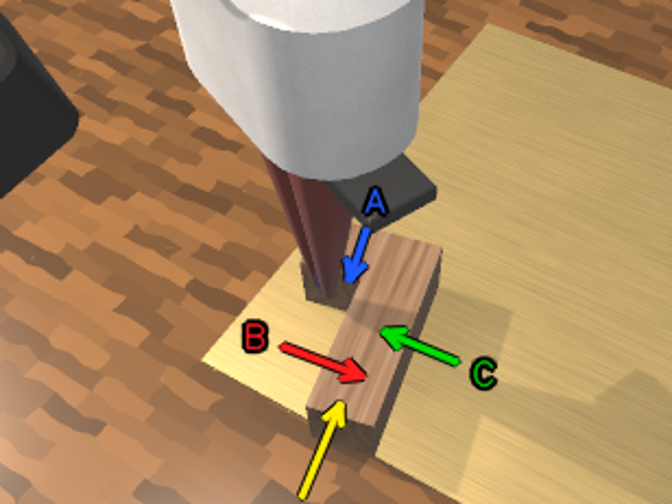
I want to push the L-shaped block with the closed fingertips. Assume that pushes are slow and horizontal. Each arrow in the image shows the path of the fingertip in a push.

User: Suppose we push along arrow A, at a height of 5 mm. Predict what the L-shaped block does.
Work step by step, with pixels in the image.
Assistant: The push goes from (366, 230) to (349, 279).
In the image, it goes mostly down.
The center of mass is at (370, 321). Projected to the push's height, it's at (370, 333).
The push's line passes left of the center of mass.
Pushing down, left of the center of mass, turns it counterclockwise.
Answer: It slides, and turns counterclockwise by about 10° (seen from above).
